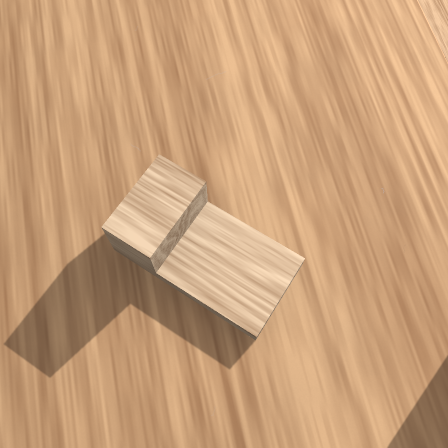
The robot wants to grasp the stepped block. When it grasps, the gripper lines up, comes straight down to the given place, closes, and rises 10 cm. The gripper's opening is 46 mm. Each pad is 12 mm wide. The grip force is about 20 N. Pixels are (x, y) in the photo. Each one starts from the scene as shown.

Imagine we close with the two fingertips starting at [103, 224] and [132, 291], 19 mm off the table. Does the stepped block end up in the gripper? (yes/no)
no

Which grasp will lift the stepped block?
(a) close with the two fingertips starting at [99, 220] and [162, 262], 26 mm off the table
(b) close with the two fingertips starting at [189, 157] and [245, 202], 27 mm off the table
(a)

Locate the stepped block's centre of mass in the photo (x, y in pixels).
[185, 236]

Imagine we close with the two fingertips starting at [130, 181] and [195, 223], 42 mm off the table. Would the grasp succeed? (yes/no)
no

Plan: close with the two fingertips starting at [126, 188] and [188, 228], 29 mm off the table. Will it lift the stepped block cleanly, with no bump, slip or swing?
Yes.

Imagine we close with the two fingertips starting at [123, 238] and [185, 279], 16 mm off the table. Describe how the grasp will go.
A finger hits the stepped block on the way in.
